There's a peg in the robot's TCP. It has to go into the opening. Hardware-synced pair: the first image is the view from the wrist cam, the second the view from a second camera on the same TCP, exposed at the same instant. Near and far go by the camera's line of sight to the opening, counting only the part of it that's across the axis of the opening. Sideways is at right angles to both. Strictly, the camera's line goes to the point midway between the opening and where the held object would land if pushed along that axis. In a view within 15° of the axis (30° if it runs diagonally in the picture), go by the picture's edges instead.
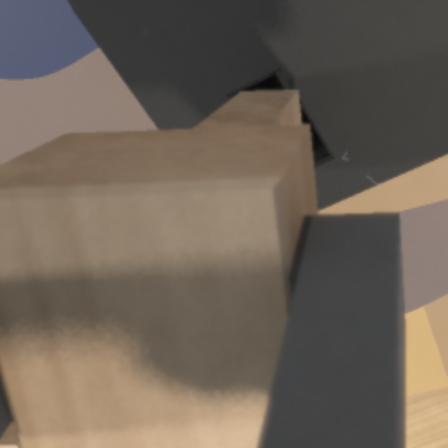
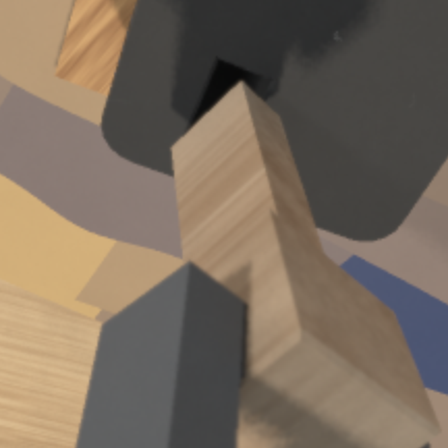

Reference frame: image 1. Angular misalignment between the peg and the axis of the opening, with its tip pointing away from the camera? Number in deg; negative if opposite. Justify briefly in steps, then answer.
Tip at (275, 140)
50 mm back along its center line: (237, 196)
If it were straight, that would be at (234, 239)
The difference has a component of 39.0 px closer to the camera
At about 4.48 px/mm, that's 39.0 / 4.48 = 8.7 mm
Its back end leans asin(8.7 / 50) = 10° that way, so its tip points farther from the camera
Answer: 10

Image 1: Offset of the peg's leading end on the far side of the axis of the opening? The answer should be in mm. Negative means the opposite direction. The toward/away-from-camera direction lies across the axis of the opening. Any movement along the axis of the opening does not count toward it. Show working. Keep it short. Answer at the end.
Image 1: tip at (275, 140), opening at (282, 127)
Image 2: tip at (225, 131), opening at (227, 111)
Let g be the gap along the axis, d the offset away from image 1's camera, and s the offset to the right in image 1
s ≈ -0.2 mm
In image 1 it looks 3.8 mm out along the axis: 0.39 g + 0.92 d = 3.8
In image 2 it looks 0.0 mm across the axis (right is positive): -0.93 d + 0.37 s = 0.0
Solving: g = 9.9 mm, d = -0.1 mm
Answer: -0.1

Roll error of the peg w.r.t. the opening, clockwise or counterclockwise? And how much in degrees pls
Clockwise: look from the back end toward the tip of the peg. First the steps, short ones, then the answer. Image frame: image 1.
Across its tip, its midline runs from (247, 141) to (303, 139)
Matched to the opening, that would run from (251, 152) to (299, 128)
So it's rolled about 24° clockwise
Answer: Clockwise, 24 degrees
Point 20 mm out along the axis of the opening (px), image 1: (269, 157)
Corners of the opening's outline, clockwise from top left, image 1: (231, 95), (279, 72), (329, 156), (284, 177)
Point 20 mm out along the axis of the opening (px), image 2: (223, 155)
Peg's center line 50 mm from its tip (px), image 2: (249, 244)
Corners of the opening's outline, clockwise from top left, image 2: (218, 60), (271, 82), (234, 157), (185, 139)
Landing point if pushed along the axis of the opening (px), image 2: (227, 110)
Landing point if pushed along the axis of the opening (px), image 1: (281, 126)
